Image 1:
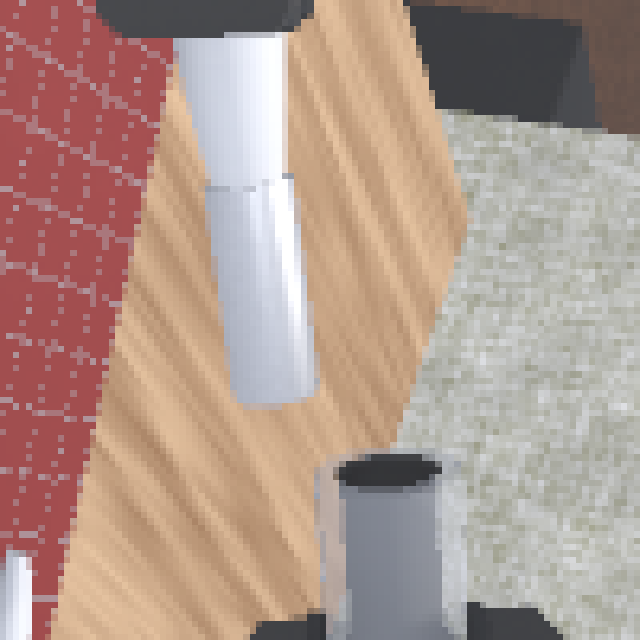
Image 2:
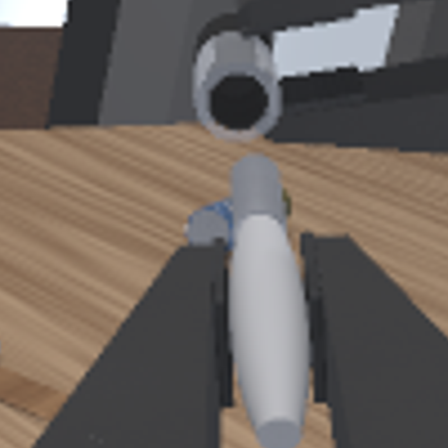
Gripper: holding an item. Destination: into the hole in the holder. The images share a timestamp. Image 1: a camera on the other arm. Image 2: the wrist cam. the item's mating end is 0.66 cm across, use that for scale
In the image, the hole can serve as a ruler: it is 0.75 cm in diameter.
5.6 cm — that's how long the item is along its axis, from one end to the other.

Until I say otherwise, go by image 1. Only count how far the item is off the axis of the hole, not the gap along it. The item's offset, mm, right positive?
-8.1 mm

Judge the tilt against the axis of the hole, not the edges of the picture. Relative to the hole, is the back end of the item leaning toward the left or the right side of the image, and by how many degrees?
Toward the left side, 2.8 degrees
